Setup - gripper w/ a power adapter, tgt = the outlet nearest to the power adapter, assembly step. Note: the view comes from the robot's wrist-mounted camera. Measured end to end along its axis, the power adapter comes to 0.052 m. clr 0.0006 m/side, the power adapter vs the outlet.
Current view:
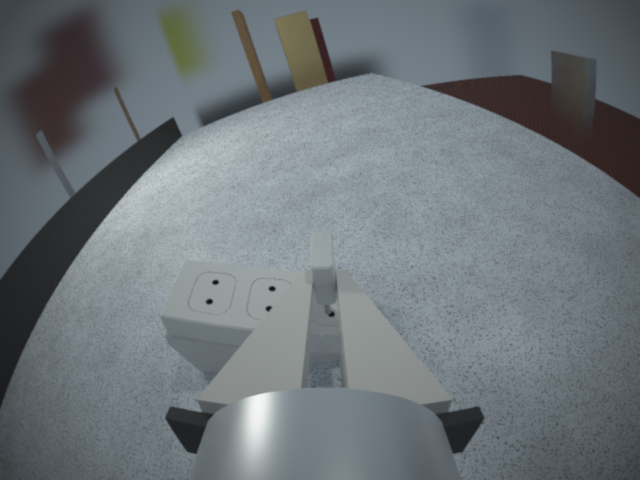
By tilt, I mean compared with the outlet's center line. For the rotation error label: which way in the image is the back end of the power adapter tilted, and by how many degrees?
Left, 13°
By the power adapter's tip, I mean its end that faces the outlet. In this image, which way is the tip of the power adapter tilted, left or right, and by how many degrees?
Right, 13 degrees
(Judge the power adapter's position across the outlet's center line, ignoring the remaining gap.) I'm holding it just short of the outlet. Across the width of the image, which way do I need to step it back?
To the right.
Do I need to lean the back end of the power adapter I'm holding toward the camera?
No.
